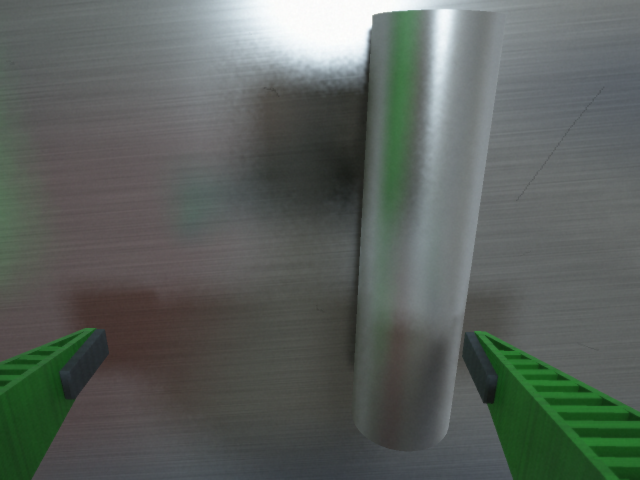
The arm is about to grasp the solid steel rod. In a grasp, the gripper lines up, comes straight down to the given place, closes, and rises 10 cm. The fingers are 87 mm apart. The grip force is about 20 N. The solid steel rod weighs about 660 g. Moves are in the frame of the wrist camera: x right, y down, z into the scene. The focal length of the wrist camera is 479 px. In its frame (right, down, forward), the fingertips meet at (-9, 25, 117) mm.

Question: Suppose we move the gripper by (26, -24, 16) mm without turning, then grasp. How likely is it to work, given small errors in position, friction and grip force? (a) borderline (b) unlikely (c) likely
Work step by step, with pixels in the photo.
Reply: Open fingertips: (227, 242) and (541, 244)
Their height above the table: 15 mm
Way in: clear.
The fingers overlap it by 16 mm from their tips.
Width at the pads: 30 mm
Once gripped, the pads press on it head-on.
Weight: about 660 g
Center of mass: (415, 245), 1 mm horizontally from the middle of where it's gripped
The pads can hold that.
Answer: c

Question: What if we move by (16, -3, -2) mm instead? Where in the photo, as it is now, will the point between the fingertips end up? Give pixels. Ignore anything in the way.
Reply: (352, 332)

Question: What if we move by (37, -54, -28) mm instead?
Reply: (473, 86)

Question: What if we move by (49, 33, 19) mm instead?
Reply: (462, 442)
